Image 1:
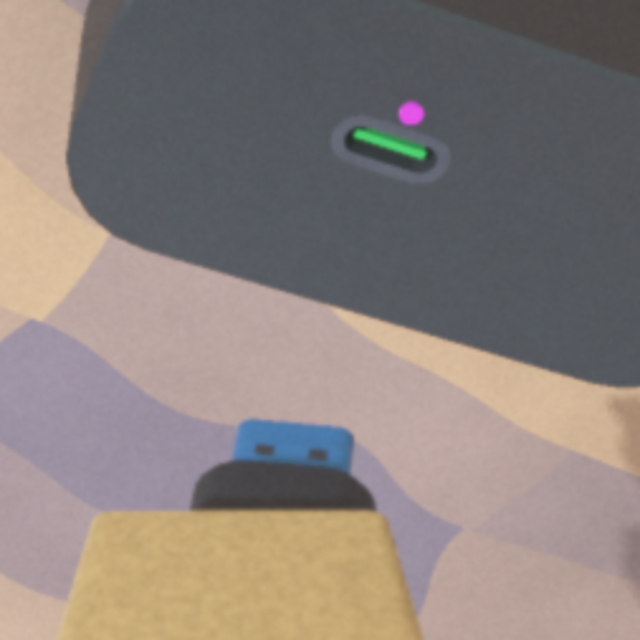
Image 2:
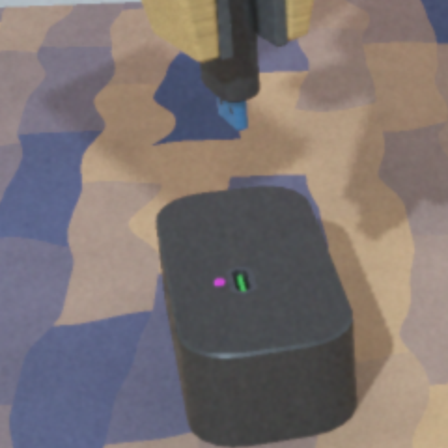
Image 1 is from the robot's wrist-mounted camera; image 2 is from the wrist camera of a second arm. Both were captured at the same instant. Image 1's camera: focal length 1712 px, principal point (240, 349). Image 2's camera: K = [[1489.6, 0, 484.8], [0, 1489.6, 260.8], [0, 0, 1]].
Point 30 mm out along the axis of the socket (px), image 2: (228, 142)
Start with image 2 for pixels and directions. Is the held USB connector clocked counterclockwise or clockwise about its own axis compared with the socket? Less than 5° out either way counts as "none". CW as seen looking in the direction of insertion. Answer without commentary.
Counterclockwise
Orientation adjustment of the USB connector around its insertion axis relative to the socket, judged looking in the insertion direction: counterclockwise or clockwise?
clockwise
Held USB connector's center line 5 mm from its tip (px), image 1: (288, 482)
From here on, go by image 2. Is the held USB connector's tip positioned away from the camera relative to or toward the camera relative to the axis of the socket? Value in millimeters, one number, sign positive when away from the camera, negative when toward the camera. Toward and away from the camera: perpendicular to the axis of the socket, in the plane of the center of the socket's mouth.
-9.9
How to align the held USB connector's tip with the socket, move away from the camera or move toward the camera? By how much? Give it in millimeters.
Away, 9.9 mm
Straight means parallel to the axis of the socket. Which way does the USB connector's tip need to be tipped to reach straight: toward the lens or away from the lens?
Toward the lens, by 8°.
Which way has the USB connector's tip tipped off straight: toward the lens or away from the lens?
Away from the lens, by 8°.
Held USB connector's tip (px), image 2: (233, 120)
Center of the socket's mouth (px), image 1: (390, 149)
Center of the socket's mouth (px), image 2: (241, 280)
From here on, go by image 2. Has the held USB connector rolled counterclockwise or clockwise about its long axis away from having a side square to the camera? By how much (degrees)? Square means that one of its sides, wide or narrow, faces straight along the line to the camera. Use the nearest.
Counterclockwise, 27°
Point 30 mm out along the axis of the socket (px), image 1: (416, 382)
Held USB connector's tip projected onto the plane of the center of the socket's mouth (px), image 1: (285, 117)
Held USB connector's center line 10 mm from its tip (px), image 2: (229, 71)
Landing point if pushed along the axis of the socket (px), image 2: (249, 305)
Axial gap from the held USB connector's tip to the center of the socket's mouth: 38.8 mm
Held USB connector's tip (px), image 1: (295, 433)
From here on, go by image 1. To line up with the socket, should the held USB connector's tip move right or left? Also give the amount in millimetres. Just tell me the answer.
Right, 9.0 mm
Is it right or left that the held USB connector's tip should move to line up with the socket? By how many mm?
Right, 9.0 mm
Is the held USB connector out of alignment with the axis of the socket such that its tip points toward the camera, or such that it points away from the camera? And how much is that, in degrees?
Away, 4°
